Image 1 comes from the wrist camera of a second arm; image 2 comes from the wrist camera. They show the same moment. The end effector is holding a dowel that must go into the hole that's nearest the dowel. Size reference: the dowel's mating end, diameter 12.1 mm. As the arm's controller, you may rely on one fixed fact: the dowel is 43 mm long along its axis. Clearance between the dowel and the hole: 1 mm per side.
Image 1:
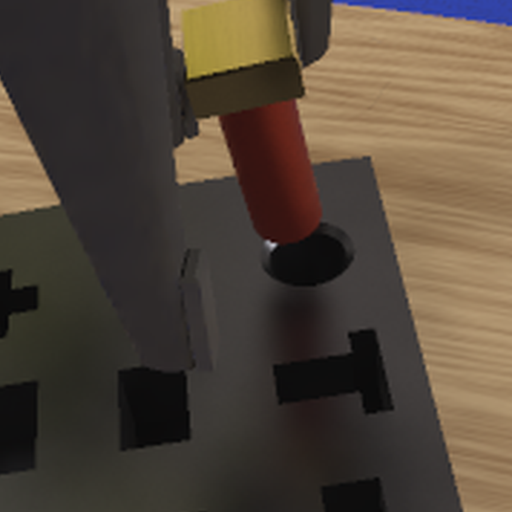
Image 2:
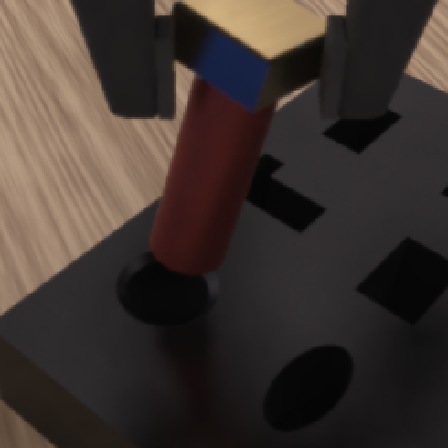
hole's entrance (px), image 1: [307, 253]
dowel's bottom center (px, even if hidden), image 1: [287, 219]
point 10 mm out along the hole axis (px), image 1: [302, 210]
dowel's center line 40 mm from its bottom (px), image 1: [240, 49]
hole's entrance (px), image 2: [167, 286]
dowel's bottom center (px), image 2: [186, 251]
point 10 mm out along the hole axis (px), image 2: [168, 244]
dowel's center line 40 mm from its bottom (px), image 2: [252, 36]
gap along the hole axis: 9.6 mm
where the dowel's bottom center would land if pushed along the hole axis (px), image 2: [184, 291]
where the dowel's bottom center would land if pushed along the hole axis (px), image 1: [292, 259]

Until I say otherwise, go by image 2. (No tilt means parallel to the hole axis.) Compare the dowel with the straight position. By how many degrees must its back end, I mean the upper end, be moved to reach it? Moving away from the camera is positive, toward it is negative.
-3°

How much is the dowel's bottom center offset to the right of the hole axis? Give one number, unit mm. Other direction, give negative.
+2.8

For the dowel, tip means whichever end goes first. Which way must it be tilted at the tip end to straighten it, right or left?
right

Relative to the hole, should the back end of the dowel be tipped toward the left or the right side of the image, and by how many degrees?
Toward the left side, 11 degrees

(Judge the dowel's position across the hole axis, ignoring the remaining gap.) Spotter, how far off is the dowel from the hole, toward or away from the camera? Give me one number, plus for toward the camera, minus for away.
+0.9 mm

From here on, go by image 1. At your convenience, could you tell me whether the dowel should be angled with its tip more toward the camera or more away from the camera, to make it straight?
Toward

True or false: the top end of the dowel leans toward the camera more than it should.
True
